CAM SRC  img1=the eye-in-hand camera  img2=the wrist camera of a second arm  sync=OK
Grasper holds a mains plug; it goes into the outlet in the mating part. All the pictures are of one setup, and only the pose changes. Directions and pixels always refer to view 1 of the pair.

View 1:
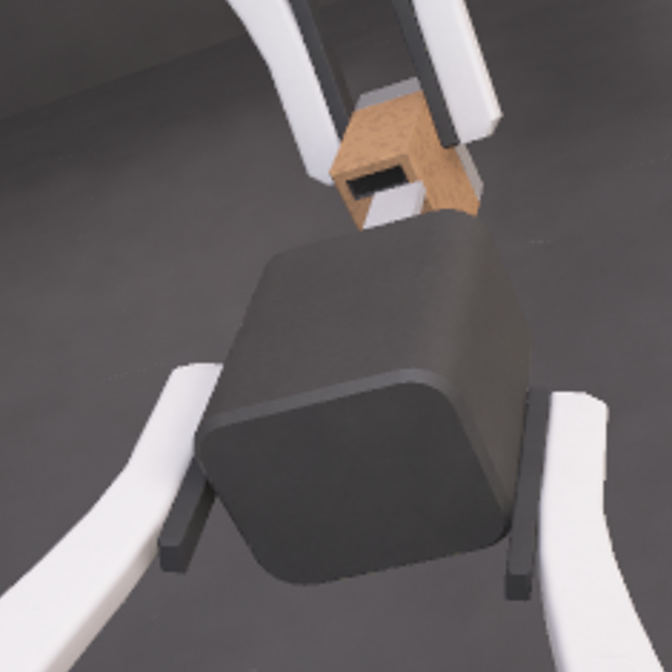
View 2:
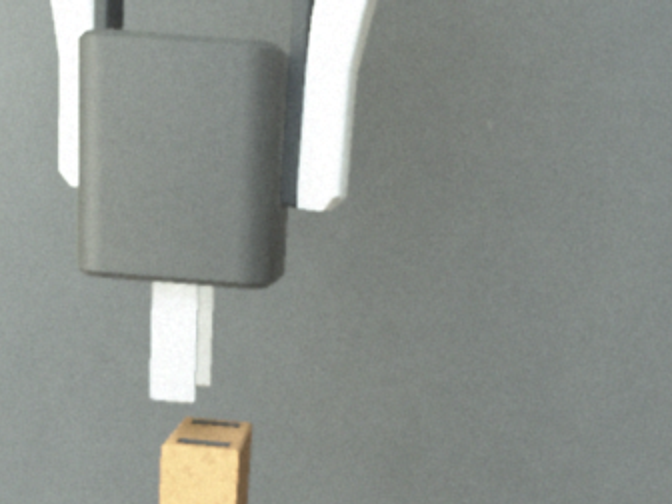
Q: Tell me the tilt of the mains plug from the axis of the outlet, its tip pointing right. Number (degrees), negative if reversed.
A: -1
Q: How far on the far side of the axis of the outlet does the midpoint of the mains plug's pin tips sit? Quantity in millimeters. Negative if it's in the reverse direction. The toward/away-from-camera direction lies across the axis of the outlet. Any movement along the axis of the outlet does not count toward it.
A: -3.4
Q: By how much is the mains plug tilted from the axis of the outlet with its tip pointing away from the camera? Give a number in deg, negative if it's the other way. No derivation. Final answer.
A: 1
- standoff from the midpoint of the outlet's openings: 6.2 mm

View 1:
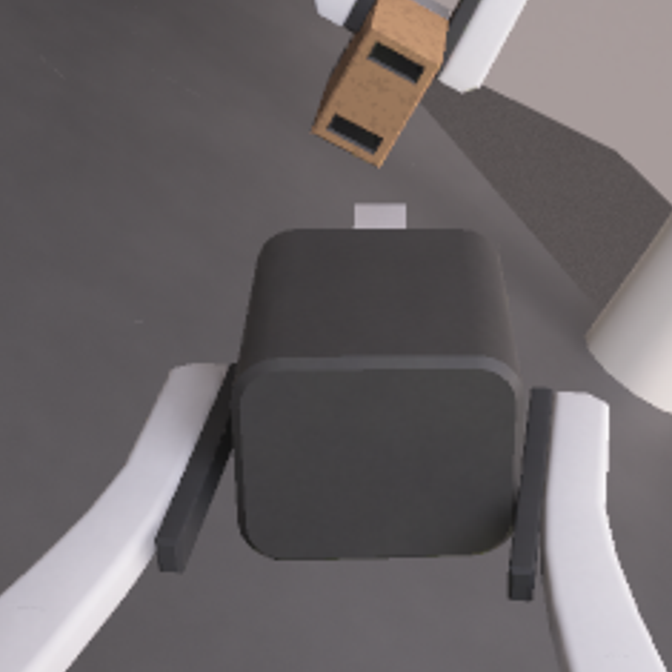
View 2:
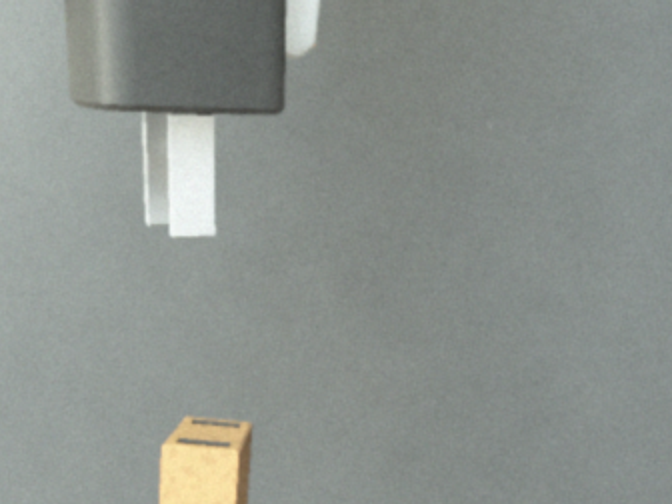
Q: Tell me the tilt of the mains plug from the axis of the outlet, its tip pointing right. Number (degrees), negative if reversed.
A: -4
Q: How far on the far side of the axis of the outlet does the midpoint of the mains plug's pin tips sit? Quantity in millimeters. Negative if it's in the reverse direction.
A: 8.2
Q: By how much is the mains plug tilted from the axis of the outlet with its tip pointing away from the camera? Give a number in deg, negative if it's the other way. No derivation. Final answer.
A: 5
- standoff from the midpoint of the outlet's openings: 29.6 mm
